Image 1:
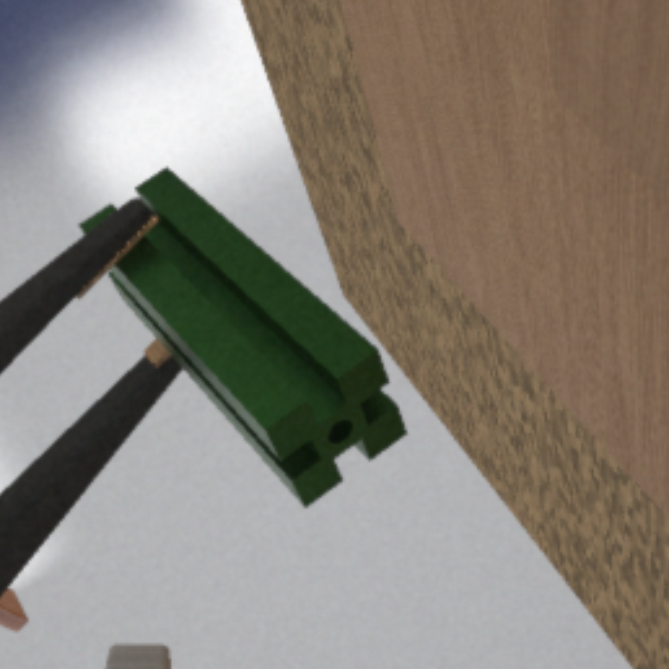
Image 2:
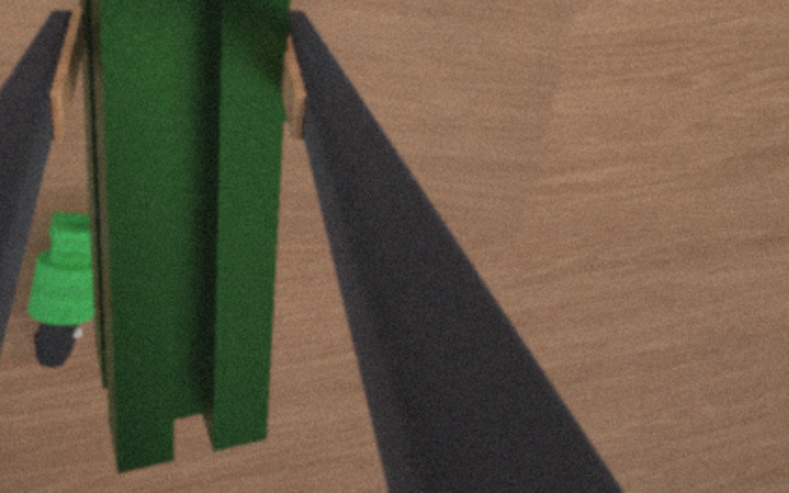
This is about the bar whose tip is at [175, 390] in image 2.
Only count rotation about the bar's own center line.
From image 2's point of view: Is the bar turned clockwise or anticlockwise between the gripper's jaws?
anticlockwise
